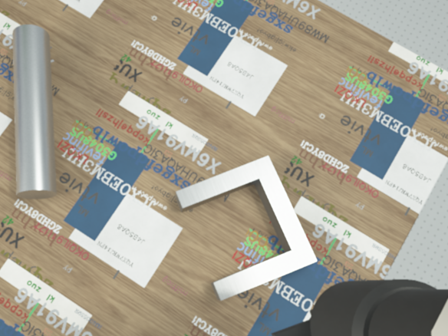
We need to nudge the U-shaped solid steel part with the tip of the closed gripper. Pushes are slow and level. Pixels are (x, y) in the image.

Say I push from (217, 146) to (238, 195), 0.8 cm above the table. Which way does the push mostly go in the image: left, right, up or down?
down

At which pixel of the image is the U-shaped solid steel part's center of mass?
(253, 223)

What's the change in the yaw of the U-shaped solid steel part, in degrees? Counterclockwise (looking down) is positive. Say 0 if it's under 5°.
0
